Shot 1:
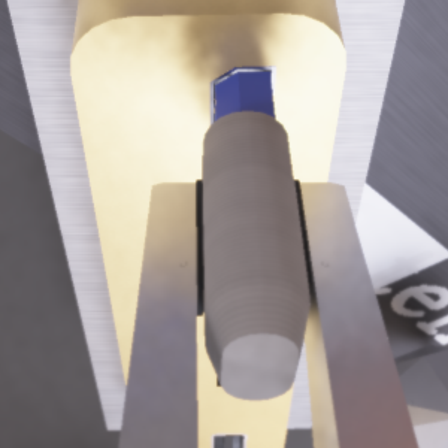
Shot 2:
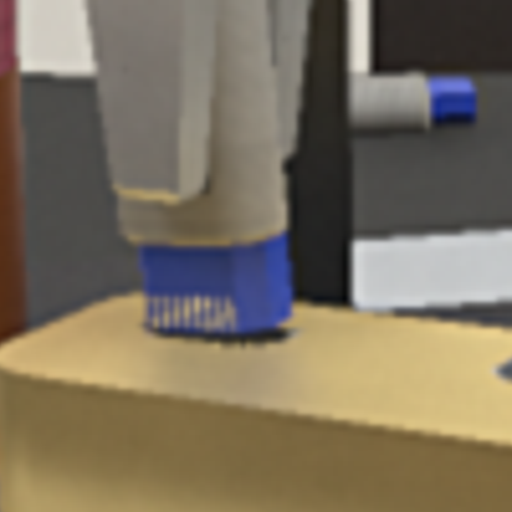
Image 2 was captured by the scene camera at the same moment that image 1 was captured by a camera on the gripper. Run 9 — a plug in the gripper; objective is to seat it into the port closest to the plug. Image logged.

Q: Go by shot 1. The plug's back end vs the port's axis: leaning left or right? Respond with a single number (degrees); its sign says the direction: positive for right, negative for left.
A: 0
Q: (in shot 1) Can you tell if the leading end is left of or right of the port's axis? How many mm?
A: 0 mm
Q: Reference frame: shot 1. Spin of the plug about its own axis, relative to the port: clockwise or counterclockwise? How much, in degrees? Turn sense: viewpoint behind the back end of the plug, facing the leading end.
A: Clockwise, 1°
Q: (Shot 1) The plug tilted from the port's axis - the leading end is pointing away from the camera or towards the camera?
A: Away
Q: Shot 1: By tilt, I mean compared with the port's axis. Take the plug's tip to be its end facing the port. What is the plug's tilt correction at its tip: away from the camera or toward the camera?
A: The tip needs 5° toward the camera.
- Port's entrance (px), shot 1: (241, 111)
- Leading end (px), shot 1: (240, 114)
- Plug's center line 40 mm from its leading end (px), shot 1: (256, 334)
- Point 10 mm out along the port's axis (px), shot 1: (244, 159)
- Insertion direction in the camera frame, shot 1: [0.00, -0.76, 0.65]
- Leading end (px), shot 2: (212, 324)
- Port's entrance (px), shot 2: (215, 331)
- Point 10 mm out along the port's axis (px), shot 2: (213, 245)
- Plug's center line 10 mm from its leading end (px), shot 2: (204, 238)
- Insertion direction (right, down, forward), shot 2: [0.04, 0.99, 0.17]
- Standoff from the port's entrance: 1 mm
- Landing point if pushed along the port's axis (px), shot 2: (212, 331)
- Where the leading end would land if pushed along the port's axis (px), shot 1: (240, 110)
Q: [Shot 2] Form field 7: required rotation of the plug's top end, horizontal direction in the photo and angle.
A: Right, 4°
